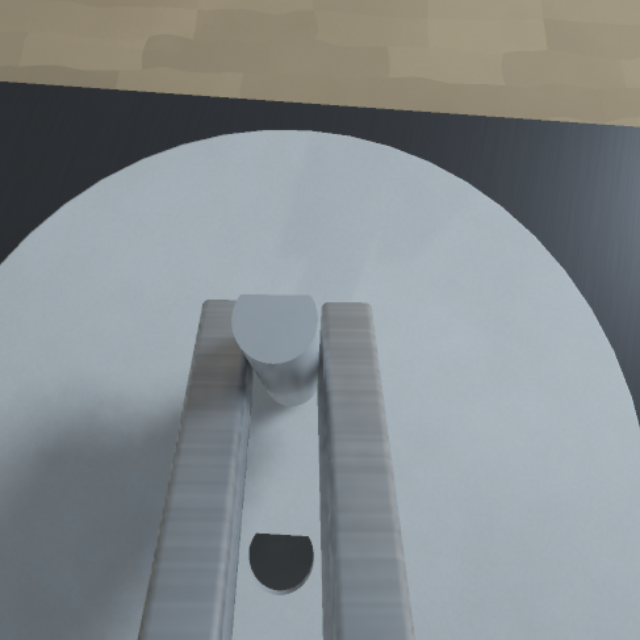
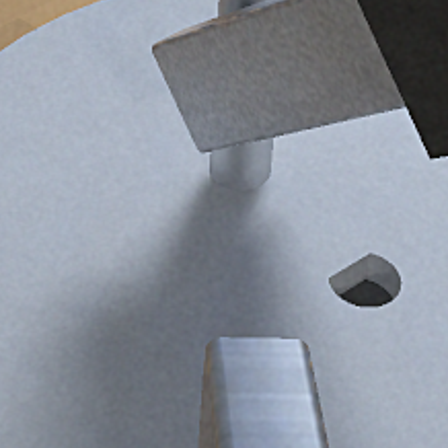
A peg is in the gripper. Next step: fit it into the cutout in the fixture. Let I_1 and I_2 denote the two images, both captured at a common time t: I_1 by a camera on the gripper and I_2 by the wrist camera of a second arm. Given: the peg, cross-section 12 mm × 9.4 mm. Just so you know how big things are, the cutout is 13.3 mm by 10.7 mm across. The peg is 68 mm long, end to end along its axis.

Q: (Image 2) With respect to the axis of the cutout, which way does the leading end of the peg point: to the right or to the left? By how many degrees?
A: 1.5° right

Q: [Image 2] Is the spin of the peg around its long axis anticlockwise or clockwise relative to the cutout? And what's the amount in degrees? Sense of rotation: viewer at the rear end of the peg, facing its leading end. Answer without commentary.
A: 2.8° anticlockwise

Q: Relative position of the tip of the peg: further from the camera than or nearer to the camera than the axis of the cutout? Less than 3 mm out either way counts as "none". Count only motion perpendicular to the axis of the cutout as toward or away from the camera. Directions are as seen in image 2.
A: further

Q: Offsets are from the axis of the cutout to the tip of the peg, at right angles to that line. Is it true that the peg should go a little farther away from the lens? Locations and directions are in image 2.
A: No
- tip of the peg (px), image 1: (291, 377)
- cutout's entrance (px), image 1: (280, 557)
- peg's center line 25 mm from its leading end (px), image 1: (287, 361)
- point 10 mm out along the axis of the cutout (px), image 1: (279, 562)
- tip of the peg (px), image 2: (239, 168)
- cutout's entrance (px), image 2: (364, 279)
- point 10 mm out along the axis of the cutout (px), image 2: (371, 241)
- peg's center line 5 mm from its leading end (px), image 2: (241, 150)
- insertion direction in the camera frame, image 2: [-0.05, 0.78, 0.62]
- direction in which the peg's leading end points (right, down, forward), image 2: [-0.02, 0.77, 0.64]
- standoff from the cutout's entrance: 0 mm
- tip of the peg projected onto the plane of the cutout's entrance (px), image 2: (239, 169)
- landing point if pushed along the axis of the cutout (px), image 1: (291, 377)
